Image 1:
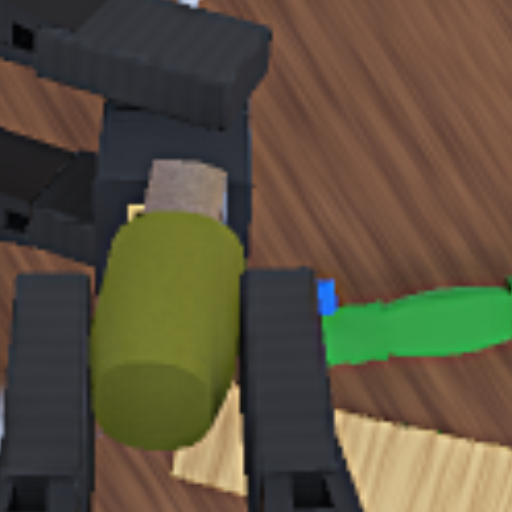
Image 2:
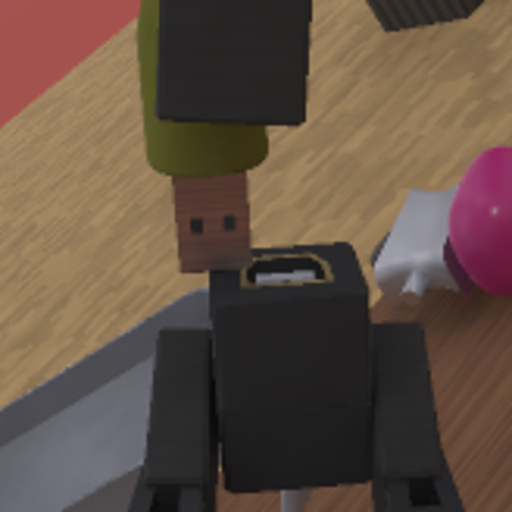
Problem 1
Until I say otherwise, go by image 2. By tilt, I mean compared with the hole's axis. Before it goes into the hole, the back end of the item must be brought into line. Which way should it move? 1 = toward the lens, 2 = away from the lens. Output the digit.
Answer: 2
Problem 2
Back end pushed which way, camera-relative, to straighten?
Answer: Away from the camera.
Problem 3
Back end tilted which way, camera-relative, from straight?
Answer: Toward the camera.
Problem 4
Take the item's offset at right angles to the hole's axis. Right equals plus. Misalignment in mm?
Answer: -7.7 mm
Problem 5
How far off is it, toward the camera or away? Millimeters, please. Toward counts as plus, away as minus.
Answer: -1.7 mm
